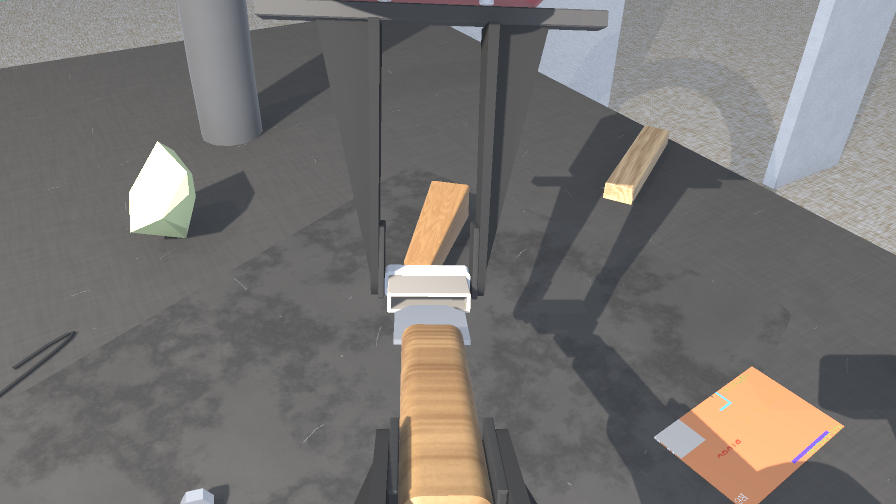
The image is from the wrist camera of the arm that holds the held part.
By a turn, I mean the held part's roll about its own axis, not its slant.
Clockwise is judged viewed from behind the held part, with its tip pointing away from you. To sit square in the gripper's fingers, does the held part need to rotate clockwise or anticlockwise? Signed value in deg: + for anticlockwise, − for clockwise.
0
